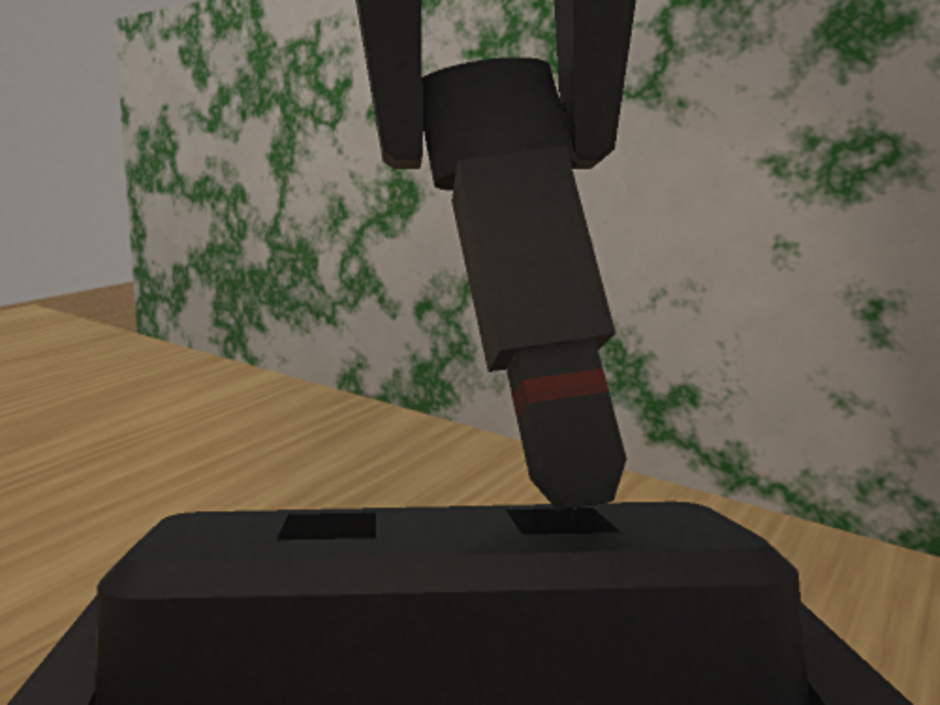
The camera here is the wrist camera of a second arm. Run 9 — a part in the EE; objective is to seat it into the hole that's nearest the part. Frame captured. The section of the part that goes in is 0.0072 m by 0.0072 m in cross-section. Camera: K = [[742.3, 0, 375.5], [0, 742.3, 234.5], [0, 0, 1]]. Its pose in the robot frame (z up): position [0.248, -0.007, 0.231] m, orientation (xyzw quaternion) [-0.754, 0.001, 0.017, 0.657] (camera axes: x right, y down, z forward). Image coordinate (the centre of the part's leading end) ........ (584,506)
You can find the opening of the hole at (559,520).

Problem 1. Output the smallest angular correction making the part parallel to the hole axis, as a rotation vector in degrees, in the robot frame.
[16, 7, -2]
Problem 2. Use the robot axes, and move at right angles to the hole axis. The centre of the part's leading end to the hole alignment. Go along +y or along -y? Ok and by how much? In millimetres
+y, 0.1 mm
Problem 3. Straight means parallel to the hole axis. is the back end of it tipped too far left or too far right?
left
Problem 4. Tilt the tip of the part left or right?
Left
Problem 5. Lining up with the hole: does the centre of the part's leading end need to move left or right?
Left
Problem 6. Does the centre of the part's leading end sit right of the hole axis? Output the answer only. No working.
Yes
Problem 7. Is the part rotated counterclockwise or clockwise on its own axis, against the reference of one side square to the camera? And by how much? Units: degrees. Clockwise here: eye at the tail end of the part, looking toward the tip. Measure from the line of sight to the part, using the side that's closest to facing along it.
Counterclockwise, 13.8°
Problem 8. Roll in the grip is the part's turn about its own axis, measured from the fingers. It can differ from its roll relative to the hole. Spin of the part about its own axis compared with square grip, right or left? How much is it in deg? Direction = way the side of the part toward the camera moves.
Left, 1.3°
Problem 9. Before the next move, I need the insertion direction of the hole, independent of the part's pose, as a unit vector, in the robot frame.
[0.00, -0.25, -0.97]
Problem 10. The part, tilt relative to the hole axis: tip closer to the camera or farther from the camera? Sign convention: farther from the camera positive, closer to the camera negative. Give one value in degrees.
-14.4
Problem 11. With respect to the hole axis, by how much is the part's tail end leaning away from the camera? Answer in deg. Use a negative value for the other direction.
14.4
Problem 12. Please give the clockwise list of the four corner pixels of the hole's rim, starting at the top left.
(505,509), (593,507), (622,532), (522,534)
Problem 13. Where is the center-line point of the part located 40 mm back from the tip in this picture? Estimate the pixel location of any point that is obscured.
(492,117)
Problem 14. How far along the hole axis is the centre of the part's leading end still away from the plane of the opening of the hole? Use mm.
1.2 mm
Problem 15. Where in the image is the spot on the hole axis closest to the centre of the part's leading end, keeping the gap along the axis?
(559,505)
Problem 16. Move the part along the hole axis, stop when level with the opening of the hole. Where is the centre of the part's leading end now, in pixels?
(585,520)
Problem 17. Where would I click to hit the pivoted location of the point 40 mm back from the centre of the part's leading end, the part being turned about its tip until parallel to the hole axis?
(561,63)
